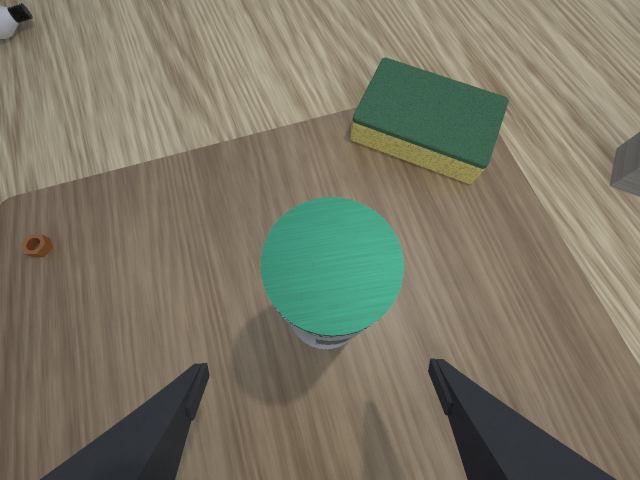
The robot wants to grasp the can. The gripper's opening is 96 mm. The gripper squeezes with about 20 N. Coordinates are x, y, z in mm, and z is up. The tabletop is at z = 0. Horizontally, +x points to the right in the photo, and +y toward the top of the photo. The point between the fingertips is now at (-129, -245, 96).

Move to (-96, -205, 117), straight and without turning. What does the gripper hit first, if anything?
The can
